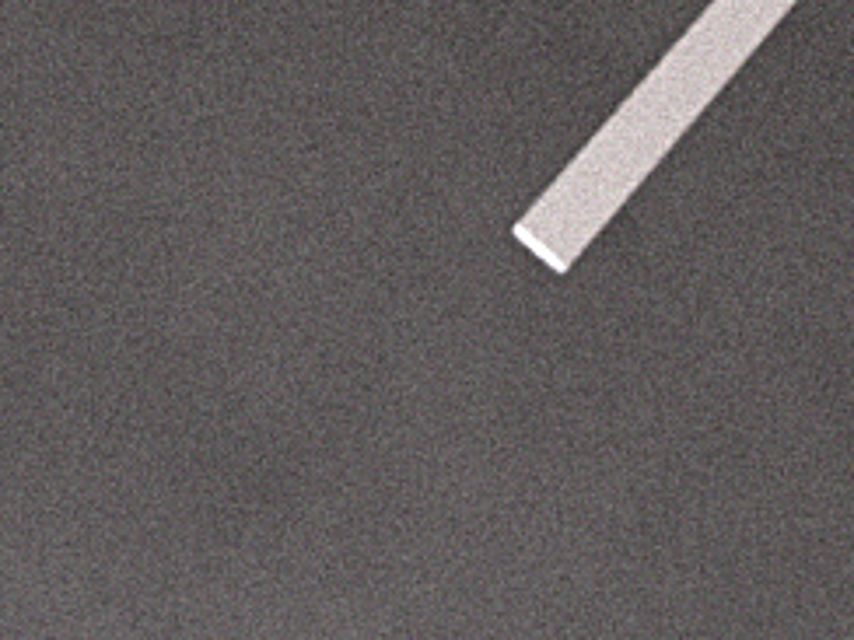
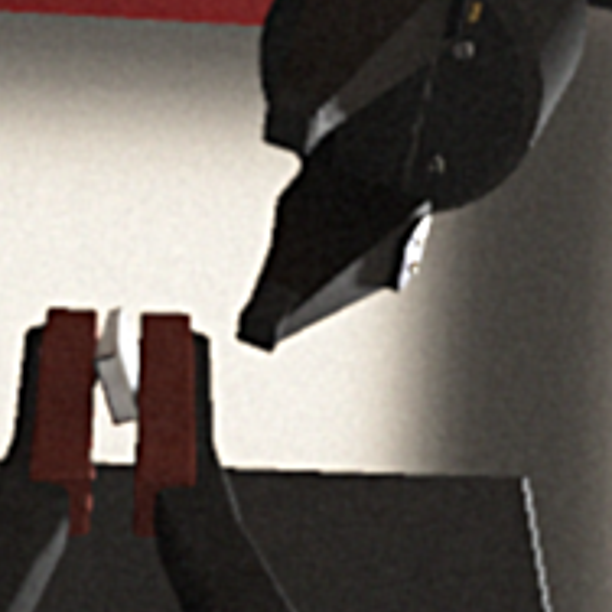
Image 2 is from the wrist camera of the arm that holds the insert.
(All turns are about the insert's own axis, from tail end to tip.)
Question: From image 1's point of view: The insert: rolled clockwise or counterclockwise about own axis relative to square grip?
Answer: clockwise
